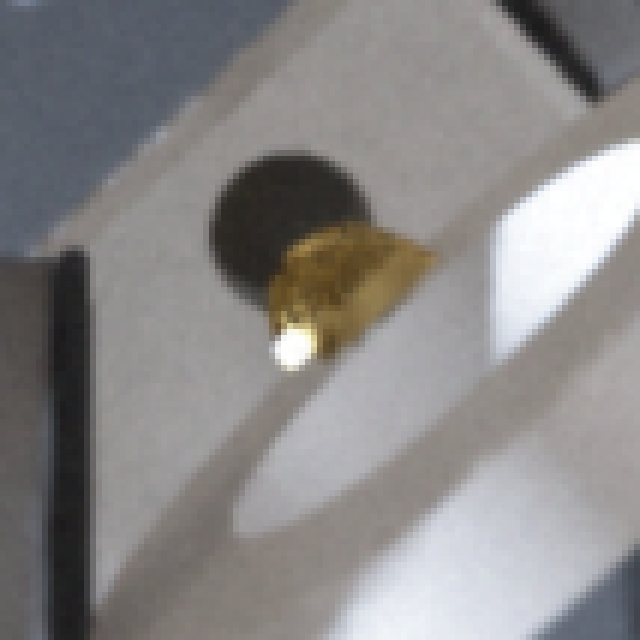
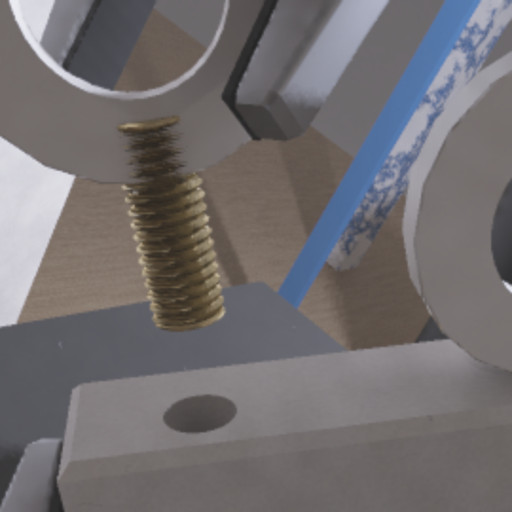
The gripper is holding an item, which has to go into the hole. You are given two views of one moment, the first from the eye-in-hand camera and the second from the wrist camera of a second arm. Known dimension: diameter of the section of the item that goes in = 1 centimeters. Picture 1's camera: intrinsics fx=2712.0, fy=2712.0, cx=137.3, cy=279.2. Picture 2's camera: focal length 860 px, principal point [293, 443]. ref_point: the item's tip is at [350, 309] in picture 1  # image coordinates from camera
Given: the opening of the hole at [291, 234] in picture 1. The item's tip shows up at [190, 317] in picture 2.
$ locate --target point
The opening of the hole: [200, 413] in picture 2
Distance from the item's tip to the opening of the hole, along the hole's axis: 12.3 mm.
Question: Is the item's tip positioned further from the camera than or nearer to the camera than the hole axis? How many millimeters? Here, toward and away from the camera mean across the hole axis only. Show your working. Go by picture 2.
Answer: Tip at [190, 317], hole at [200, 413]
Gap along the axis ≈ 12.3 mm
Pushed straight in, it lands at [201, 396]
Its miss has a component of 16.2 px further from the camera
Scale that way ≈ 3.55 px/mm
Offset = 16.2 / 3.55 = 4.6 mm
Answer: Further, 4.6 mm
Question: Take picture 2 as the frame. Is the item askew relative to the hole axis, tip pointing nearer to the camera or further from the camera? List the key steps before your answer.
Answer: If it were straight, the item would be seen about 66° from end-on
It's seen about 69° from end-on
Its back end leans 69 - 66 = 3° further from the camera, so its tip points nearer to the camera
Answer: Nearer
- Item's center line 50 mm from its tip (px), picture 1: [532, 417]
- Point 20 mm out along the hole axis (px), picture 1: [306, 255]
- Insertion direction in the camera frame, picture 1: [0.02, -0.08, 1.00]
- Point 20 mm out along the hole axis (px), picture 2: [180, 277]
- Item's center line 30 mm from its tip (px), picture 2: [141, 80]
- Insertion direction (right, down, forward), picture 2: [0.06, 0.84, 0.55]
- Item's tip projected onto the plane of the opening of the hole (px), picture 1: [337, 292]
